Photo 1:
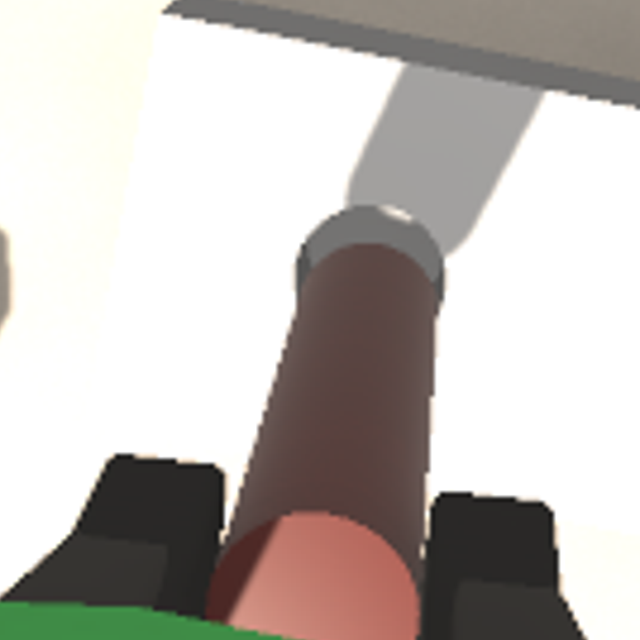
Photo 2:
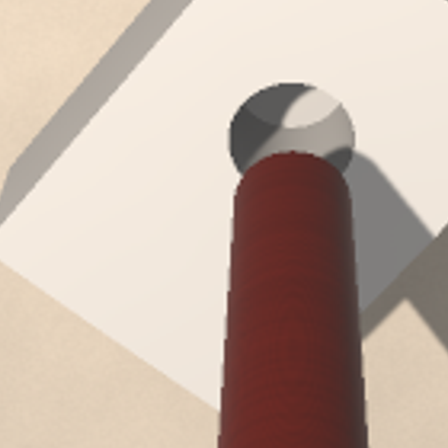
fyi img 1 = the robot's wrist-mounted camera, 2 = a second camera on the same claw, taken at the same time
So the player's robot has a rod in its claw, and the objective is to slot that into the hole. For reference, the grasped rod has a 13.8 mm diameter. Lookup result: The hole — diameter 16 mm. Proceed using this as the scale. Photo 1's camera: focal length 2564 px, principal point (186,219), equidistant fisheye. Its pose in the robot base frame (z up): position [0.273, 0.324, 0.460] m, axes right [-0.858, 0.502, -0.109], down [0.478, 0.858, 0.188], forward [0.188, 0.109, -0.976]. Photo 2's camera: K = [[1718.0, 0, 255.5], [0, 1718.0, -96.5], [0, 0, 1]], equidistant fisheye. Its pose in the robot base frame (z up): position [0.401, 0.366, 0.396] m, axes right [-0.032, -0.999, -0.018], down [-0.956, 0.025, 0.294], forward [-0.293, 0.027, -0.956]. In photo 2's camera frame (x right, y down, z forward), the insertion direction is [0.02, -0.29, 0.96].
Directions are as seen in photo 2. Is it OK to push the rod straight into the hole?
Yes. It's lined up and straight, so slide it straight in.
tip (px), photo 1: (367,312)
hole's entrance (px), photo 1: (369,280)
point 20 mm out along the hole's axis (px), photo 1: (361,324)
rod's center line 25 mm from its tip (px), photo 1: (356,375)
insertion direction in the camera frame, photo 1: [0.11, -0.19, 0.98]
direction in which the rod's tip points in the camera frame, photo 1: [0.11, -0.19, 0.98]
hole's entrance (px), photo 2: (291,140)
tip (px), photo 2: (292,204)
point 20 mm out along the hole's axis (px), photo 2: (291,214)
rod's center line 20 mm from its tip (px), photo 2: (292,288)
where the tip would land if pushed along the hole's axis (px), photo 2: (292,145)
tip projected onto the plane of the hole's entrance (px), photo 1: (374,276)

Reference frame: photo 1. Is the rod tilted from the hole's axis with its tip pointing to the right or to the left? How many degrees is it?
0°

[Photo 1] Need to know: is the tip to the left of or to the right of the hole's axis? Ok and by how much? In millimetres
right, 0.4 mm
